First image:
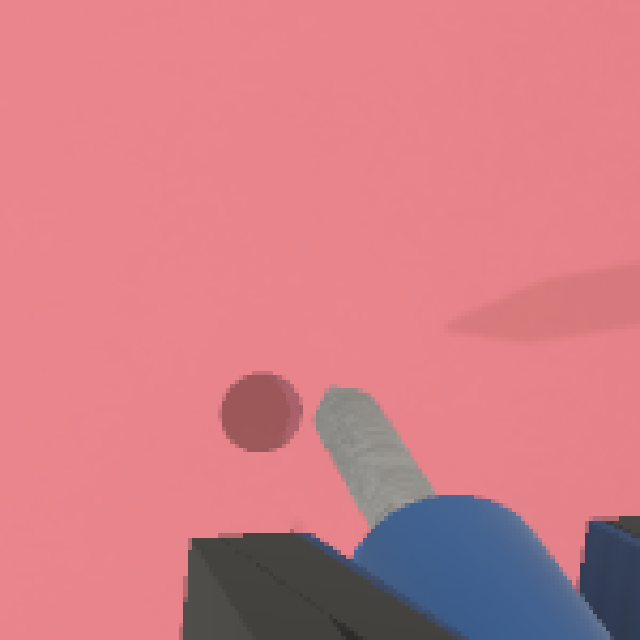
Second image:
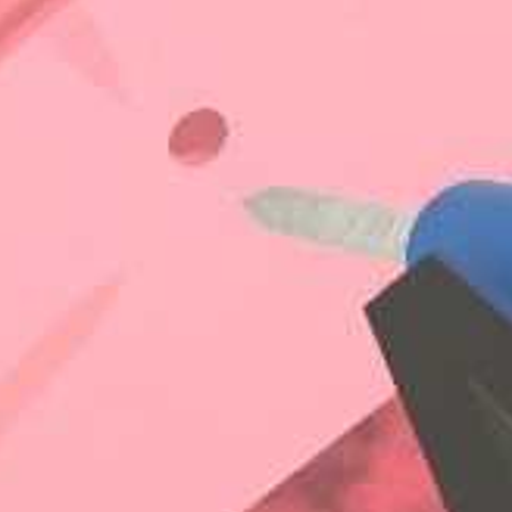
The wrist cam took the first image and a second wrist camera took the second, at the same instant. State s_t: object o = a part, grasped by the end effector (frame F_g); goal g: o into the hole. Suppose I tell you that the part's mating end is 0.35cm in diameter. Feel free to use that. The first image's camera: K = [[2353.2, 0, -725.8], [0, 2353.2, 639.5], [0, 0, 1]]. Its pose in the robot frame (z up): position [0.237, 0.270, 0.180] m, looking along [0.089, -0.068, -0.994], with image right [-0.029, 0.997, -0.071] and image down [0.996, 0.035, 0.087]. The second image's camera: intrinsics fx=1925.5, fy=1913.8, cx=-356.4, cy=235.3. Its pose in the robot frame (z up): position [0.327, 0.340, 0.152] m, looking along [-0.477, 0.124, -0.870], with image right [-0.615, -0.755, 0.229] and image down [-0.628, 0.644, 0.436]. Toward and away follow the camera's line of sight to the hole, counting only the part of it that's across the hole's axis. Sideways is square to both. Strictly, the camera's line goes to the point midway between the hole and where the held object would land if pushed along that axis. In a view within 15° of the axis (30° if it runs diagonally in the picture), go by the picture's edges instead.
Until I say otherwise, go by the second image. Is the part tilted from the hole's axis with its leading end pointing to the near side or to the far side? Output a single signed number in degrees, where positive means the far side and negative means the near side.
17
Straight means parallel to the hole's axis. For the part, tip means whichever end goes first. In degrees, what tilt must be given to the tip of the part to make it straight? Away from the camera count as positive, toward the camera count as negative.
-17°
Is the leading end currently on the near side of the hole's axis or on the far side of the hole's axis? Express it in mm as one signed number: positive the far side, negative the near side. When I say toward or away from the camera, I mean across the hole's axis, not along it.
1
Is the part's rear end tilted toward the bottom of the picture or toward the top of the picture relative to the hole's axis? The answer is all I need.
Up
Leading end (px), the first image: x=331, y=390
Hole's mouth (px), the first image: x=261, y=412
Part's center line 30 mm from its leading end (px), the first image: x=442, y=576
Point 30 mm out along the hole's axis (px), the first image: x=470, y=407
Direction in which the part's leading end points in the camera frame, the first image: [0.23, -0.39, 0.89]
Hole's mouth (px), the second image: x=198, y=138
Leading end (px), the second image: x=243, y=201
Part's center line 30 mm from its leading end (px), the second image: x=469, y=251
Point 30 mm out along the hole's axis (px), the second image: x=424, y=321
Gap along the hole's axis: 8 mm
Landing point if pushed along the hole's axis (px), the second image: x=192, y=159
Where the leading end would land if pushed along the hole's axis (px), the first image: x=283, y=393
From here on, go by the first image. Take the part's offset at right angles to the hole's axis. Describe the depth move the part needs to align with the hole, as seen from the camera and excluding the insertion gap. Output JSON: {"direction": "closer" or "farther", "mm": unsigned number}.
{"direction": "closer", "mm": 1}
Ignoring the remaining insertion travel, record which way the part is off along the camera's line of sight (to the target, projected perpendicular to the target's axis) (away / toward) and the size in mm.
Away, 1 mm
